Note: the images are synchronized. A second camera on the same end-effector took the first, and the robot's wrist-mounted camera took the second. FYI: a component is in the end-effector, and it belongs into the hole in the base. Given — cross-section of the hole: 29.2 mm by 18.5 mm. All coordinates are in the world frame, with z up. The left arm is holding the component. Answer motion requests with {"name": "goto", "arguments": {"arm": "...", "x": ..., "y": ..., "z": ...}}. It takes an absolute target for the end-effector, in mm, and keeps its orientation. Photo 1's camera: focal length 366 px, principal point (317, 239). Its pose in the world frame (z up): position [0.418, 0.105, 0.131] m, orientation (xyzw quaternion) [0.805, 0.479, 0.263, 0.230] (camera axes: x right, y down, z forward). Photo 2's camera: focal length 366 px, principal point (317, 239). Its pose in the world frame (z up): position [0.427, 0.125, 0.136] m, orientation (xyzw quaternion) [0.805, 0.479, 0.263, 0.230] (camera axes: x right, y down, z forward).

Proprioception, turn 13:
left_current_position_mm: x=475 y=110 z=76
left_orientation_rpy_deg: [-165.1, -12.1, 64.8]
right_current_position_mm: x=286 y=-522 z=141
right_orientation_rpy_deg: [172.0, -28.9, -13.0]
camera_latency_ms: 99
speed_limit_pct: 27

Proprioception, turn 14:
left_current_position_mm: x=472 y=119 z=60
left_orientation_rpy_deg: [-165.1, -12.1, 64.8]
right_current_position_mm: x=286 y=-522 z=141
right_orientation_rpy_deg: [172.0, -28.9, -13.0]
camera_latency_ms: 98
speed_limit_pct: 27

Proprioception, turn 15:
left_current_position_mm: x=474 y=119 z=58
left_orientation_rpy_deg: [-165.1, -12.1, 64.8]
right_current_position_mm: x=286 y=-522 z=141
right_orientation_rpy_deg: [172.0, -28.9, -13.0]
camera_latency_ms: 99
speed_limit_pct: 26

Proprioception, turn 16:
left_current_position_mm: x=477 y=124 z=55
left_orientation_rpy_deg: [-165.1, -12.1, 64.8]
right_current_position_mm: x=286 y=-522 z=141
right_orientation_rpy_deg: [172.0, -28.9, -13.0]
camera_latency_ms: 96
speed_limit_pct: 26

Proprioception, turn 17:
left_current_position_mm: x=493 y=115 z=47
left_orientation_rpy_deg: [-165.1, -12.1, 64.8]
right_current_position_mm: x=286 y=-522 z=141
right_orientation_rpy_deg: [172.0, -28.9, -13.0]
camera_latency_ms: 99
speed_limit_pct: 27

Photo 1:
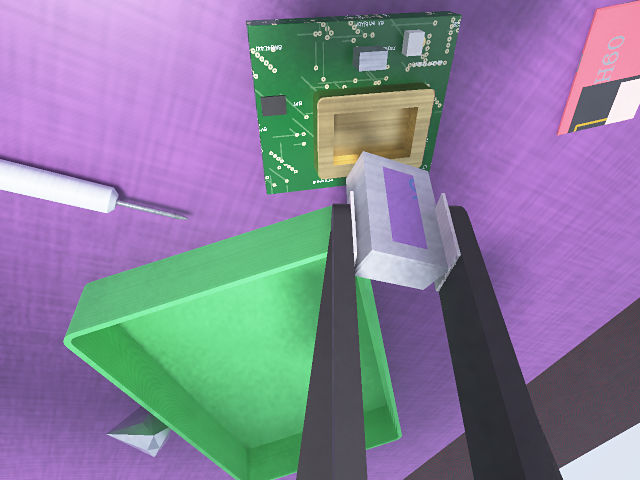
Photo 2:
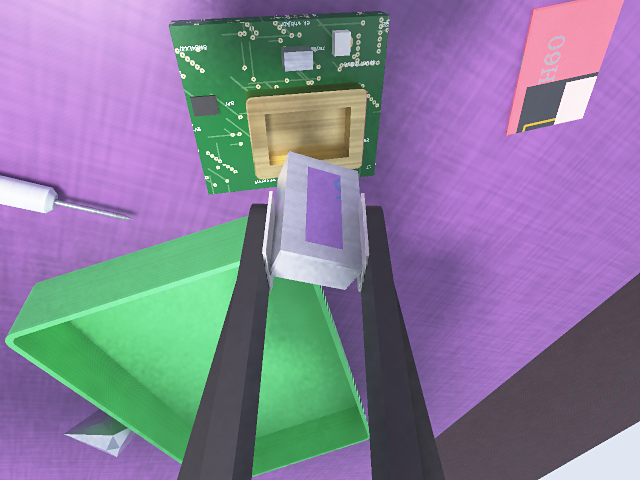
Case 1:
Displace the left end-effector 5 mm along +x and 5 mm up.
{"name": "goto", "arguments": {"arm": "left", "x": 498, "y": 115, "z": 52}}

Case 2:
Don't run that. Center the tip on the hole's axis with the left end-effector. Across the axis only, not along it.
{"name": "goto", "arguments": {"arm": "left", "x": 487, "y": 118, "z": 47}}

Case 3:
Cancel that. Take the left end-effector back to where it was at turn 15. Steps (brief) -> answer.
Now at x=493 y=115 z=47
Move by x=-19 y=4 z=11
x: 493 - 19 = 474
y: 115 + 4 = 119
z: 47 + 11 = 58
=> {"name": "goto", "arguments": {"arm": "left", "x": 474, "y": 119, "z": 58}}
